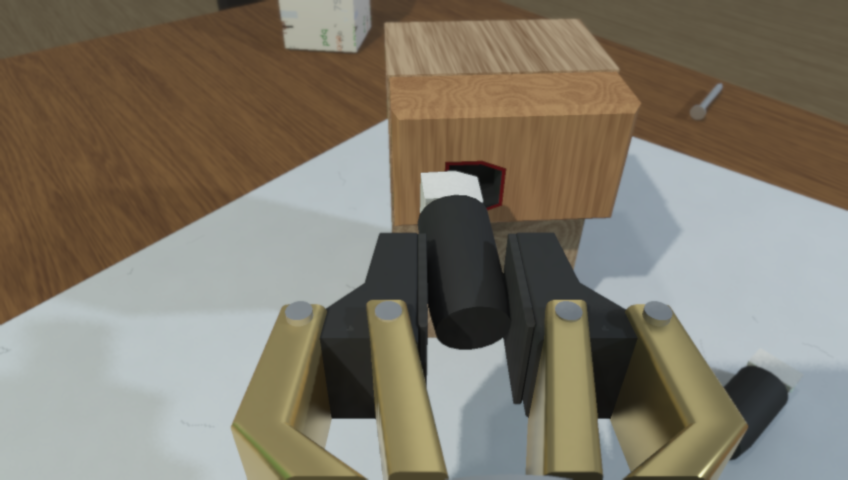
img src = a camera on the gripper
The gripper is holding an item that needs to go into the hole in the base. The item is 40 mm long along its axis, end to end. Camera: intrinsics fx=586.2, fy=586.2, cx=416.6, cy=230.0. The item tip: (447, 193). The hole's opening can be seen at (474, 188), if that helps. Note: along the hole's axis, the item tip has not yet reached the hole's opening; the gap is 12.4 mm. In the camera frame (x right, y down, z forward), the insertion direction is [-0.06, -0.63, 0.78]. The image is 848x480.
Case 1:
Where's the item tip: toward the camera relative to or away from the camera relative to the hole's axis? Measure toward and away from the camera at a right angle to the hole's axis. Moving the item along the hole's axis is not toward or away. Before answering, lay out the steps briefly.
Tip at (447, 193), hole at (474, 188)
Gap along the axis ≈ 12.4 mm
Pushed straight in, it lands at (443, 166)
Its miss has a component of 28.2 px toward the camera
Scale that way ≈ 3.1 px/mm
Offset = 28.2 / 3.1 = 9.1 mm
Answer: Toward
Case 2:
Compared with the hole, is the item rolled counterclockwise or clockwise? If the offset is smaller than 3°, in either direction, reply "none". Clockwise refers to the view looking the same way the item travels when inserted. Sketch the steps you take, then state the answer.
Across its tip, its midline runs from (420, 195) to (475, 192)
Matched to the hole, that would run from (420, 195) to (475, 192)
So it's rolled about 0°
Answer: none
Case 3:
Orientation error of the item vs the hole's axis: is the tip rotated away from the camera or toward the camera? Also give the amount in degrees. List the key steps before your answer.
If it were straight, the item would be seen about 36° from end-on
It's seen about 44° from end-on
Its back end leans 44 - 36 = 8° away from the camera, so its tip points toward the camera
Answer: Toward, 8°
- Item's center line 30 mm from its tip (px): (465, 290)
